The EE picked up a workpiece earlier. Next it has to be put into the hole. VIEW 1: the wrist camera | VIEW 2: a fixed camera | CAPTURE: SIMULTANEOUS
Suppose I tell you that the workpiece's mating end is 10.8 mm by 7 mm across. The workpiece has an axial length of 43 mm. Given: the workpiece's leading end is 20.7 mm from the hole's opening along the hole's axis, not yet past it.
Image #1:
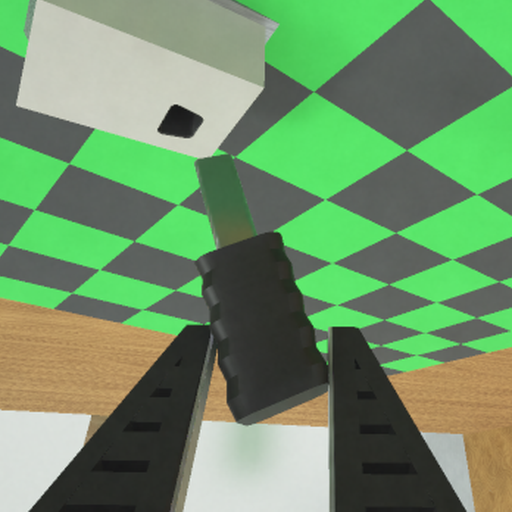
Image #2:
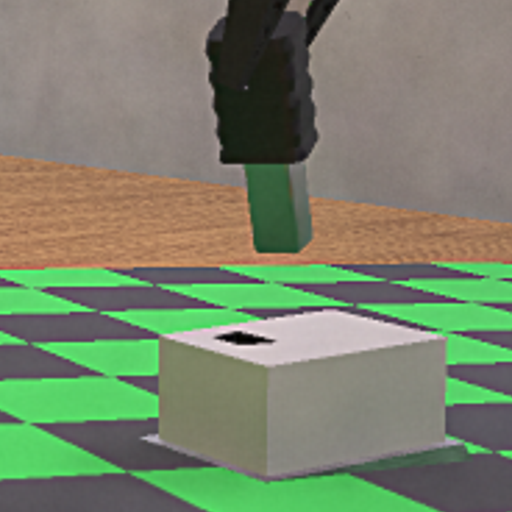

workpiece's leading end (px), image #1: (217,169)
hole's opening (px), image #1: (181,123)
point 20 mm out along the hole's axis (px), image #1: (169,196)
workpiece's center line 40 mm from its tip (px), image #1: (280,384)
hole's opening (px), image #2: (242,338)
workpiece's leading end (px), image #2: (281,245)
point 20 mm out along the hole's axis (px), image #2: (243,236)
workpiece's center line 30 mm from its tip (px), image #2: (262,93)
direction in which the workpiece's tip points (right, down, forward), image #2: [0.19, 0.90, 0.40]
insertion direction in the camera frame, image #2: [0.02, 0.99, 0.16]
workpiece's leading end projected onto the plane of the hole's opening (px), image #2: (279,356)
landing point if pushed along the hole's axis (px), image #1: (223,90)

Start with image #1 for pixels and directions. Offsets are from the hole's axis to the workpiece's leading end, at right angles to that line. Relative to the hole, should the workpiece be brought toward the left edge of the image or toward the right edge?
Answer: It should be brought toward the left edge.

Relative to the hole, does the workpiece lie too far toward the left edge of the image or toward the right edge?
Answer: It lies too far toward the right edge.

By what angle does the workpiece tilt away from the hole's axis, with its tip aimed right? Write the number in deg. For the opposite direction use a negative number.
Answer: -17.1

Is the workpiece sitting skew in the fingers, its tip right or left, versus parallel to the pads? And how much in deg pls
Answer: left, 21.3°

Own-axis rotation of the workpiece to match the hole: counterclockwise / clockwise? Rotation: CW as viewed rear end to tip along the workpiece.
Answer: clockwise

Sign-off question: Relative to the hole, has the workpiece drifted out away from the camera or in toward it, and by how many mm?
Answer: In toward the camera, 13 mm

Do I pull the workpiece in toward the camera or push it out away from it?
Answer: Push it out away from the camera, 13 mm.

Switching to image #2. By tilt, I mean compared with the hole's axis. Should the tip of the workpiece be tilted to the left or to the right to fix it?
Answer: The tip should be tilted to the left.

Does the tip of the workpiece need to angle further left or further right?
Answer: Further left
